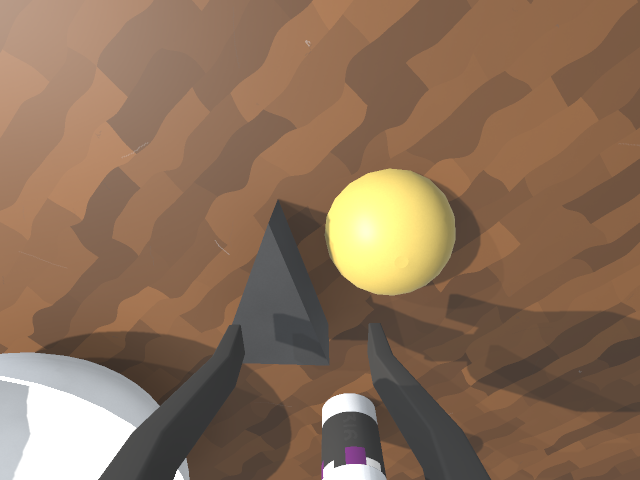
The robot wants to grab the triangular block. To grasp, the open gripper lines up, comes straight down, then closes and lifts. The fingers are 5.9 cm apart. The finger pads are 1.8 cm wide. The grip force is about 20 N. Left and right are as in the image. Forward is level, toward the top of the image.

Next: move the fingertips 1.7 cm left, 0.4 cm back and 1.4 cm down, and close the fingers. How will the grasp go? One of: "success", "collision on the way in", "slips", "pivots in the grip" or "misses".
misses
